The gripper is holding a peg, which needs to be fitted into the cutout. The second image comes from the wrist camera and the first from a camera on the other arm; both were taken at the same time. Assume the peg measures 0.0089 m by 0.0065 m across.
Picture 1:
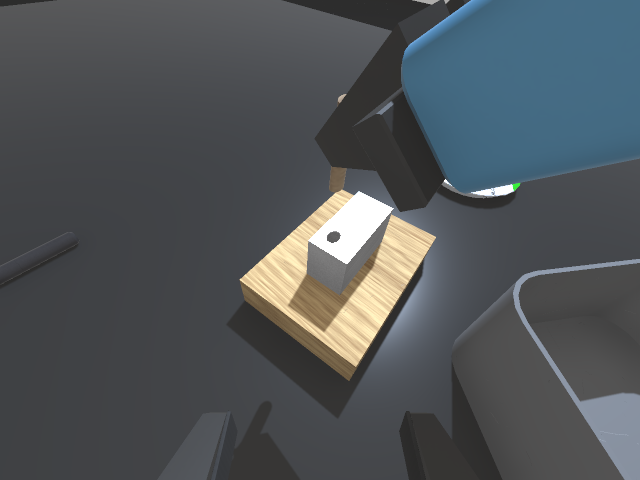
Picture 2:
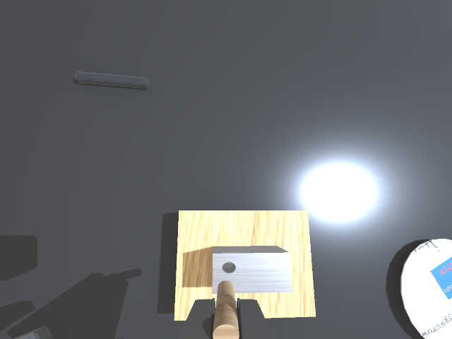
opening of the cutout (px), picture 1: x=333, y=236
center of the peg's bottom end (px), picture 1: x=336, y=186
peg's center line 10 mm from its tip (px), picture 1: x=338, y=170
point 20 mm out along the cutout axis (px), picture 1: x=337, y=213
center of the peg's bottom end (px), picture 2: x=225, y=287
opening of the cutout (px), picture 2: x=228, y=267
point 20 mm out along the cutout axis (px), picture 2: x=231, y=275
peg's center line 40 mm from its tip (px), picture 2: x=225, y=328
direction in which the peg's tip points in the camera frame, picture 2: [0.00, 0.18, 0.98]
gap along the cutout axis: 41.9 mm
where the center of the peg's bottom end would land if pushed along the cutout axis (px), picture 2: x=222, y=267
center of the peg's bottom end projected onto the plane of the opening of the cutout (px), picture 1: x=328, y=241

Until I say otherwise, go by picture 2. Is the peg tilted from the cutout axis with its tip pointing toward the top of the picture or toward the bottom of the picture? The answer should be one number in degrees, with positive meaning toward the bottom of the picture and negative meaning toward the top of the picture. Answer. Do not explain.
-1
